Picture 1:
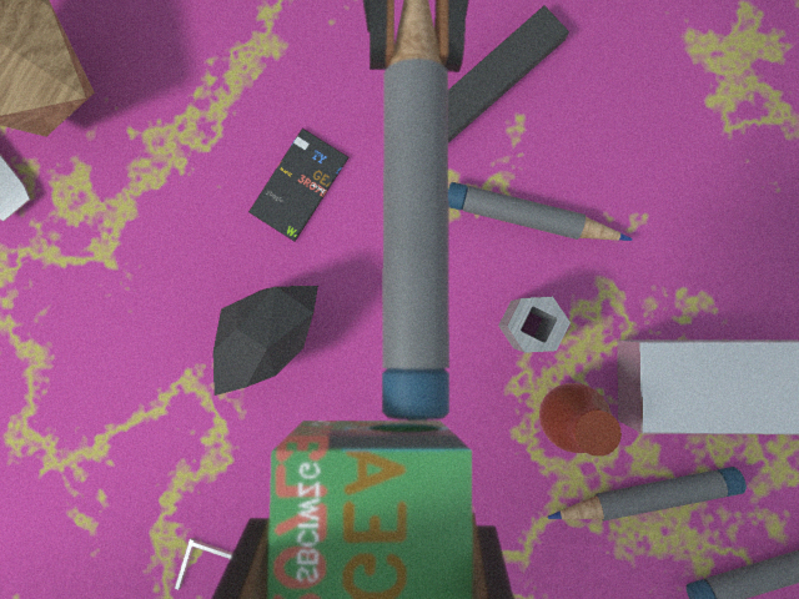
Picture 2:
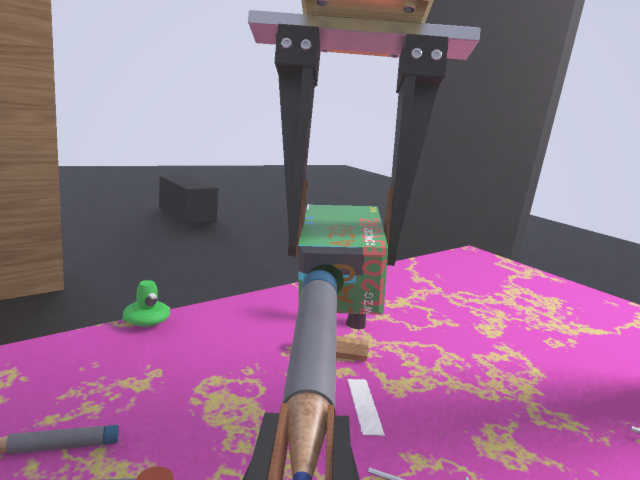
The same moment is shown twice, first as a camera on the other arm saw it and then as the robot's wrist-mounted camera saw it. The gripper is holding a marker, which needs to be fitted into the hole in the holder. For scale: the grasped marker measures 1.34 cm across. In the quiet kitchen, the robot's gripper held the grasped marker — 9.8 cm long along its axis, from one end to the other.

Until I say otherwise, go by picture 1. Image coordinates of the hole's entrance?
(404, 427)

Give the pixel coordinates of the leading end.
(415, 417)

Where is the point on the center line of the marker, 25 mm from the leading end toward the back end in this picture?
(415, 292)

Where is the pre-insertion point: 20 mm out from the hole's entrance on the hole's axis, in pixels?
(405, 326)

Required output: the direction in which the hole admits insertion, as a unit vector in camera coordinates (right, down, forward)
[0.00, 1.00, -0.10]

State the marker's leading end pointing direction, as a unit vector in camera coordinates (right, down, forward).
[0.00, 1.00, -0.10]

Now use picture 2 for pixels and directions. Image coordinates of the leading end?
(319, 284)

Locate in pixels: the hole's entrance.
(325, 281)

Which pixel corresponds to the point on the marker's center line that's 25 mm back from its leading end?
(316, 317)

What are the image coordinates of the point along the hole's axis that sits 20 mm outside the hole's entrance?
(323, 305)

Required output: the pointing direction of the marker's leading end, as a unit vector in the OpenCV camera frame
[0.04, -0.35, 0.94]

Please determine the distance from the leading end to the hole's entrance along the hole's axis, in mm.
2.0

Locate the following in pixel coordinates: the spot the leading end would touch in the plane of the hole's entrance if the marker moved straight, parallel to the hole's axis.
(319, 282)

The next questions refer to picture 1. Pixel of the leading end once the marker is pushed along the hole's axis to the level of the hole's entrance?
(415, 427)

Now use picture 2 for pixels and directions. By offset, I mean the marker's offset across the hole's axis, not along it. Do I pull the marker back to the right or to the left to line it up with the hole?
right

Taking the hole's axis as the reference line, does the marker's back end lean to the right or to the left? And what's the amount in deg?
0°

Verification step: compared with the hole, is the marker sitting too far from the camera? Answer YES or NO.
YES

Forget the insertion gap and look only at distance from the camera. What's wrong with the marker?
Too far from the camera.
